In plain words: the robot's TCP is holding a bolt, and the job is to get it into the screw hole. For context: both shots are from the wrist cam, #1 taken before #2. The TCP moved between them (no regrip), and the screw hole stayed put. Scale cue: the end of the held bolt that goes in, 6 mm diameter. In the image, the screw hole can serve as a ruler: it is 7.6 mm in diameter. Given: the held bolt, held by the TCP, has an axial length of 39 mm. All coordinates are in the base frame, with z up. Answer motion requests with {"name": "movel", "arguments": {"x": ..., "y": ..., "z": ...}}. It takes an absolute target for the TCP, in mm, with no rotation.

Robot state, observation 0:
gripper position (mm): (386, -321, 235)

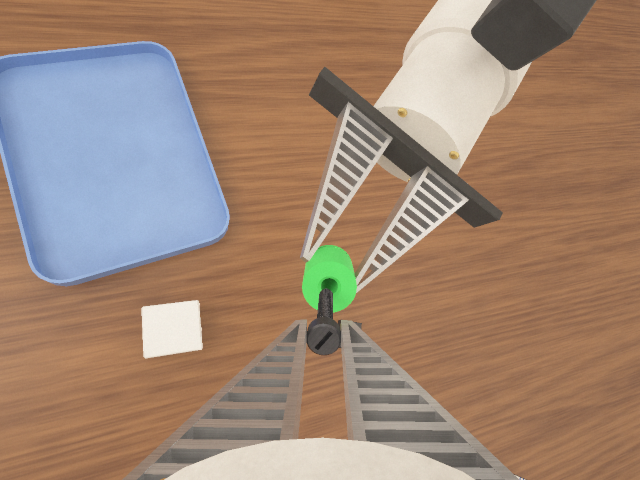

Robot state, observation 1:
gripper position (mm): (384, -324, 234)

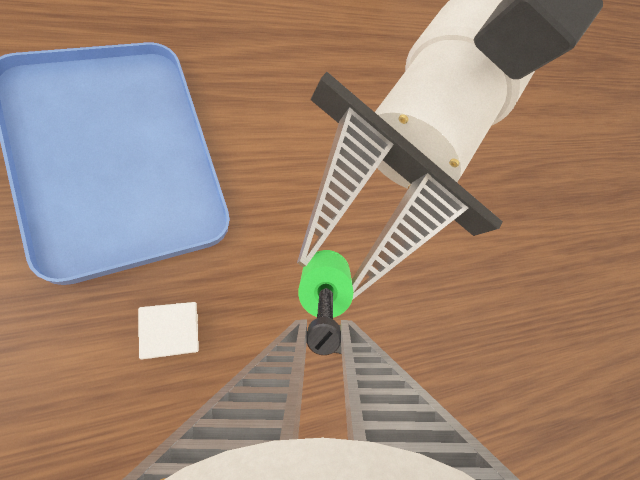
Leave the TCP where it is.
{"name": "movel", "arguments": {"x": 384, "y": -324, "z": 234}}
